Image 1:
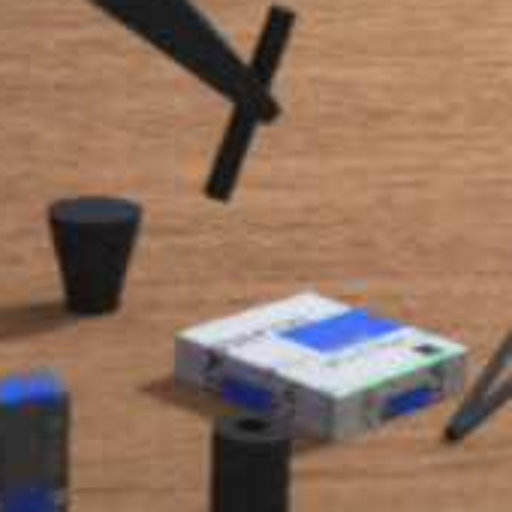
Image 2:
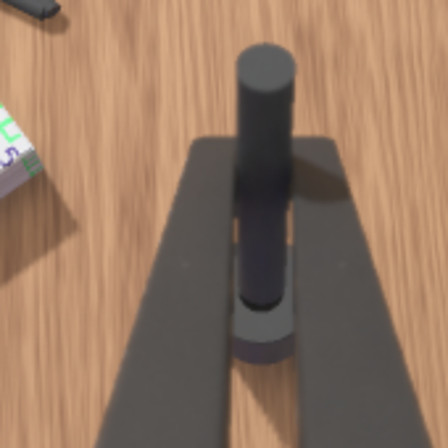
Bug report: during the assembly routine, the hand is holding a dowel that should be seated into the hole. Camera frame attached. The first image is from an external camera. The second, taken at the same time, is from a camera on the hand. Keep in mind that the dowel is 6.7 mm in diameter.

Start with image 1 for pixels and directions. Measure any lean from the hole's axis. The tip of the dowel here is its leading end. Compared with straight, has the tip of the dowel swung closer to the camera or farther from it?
closer
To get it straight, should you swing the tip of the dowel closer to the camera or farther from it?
farther
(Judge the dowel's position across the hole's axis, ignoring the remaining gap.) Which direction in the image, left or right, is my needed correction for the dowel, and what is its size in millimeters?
Right, 10.8 mm
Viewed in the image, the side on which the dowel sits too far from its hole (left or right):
Left
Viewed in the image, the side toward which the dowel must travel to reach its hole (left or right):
Right
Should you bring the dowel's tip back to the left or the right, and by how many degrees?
The right, 18°
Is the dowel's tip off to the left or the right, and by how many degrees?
The left, 18°
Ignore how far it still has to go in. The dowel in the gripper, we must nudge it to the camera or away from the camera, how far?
Away from the camera, 1.7 mm.
